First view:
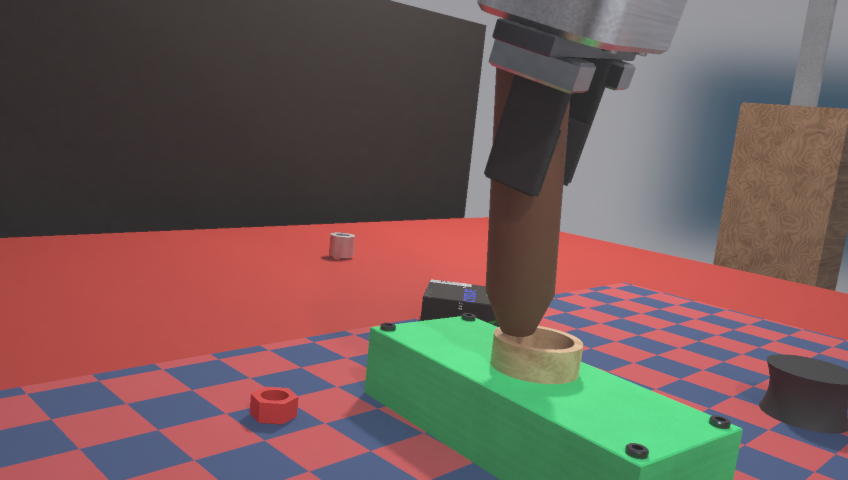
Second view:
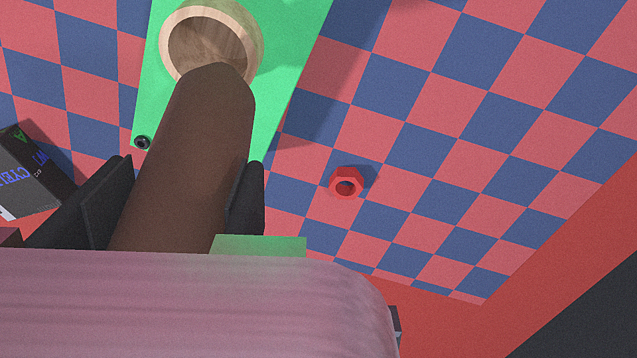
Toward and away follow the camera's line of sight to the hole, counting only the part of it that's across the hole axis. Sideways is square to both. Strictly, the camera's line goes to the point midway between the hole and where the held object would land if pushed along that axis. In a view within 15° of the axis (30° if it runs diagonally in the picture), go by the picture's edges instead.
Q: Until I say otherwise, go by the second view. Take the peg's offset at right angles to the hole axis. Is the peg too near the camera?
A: No
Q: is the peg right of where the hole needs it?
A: yes
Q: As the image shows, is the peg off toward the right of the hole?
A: Yes
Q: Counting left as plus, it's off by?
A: -7.9 mm
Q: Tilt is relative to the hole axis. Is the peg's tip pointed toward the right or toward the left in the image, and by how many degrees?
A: Toward the left, 7°
